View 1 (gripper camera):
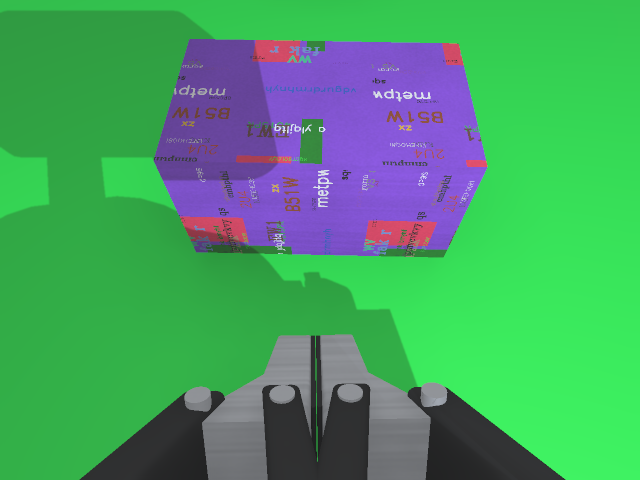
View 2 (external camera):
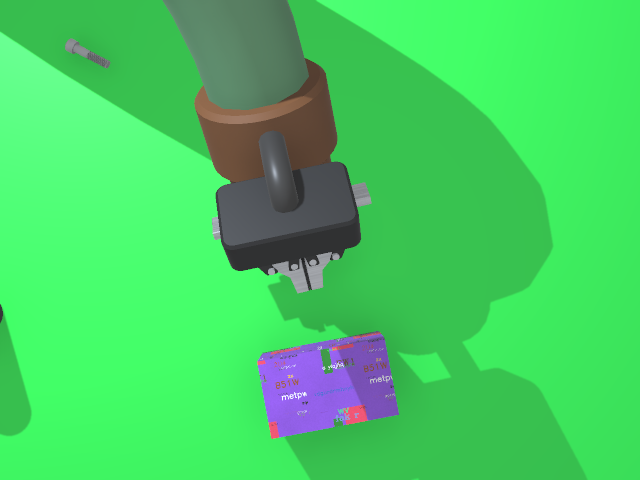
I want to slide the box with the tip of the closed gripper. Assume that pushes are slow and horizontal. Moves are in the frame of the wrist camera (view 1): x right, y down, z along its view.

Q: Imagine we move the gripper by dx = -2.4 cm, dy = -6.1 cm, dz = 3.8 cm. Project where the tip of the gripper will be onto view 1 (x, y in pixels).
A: (244, 154)

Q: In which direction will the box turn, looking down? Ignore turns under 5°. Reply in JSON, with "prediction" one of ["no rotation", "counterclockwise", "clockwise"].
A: {"prediction": "clockwise"}

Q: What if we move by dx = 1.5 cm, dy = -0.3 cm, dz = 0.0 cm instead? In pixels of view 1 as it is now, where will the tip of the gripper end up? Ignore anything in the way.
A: (378, 362)
